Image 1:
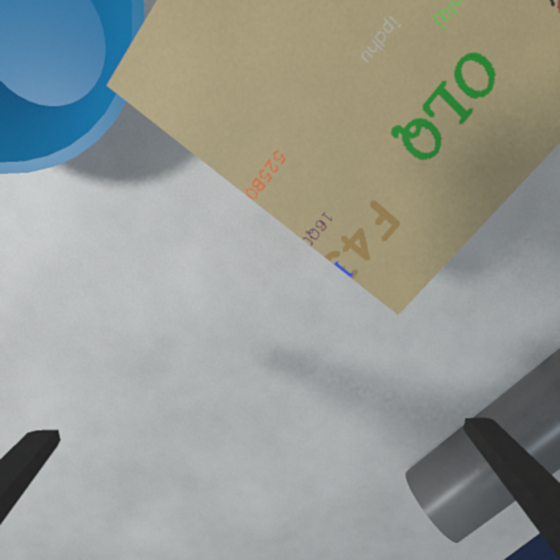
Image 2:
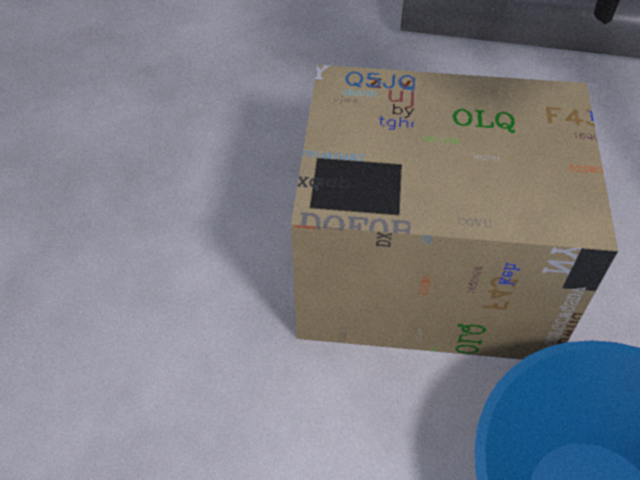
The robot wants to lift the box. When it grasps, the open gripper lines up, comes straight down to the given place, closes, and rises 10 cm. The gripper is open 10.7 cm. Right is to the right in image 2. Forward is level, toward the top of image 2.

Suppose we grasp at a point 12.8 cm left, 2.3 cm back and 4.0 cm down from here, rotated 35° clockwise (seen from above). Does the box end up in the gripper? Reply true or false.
true
